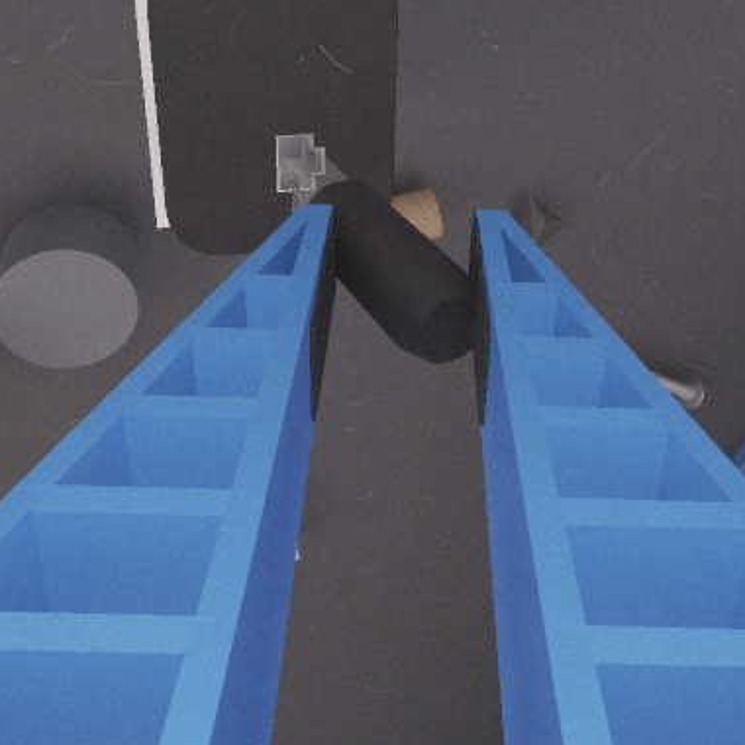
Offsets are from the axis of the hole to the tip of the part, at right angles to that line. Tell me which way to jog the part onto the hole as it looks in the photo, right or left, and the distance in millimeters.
Left, 0.9 millimeters
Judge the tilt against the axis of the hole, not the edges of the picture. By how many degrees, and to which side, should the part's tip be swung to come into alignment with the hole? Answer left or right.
14 degrees, right
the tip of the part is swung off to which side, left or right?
left
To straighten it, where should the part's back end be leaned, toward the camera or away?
It should be leaned toward the camera.
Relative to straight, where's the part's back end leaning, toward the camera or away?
It's leaning away from the camera.
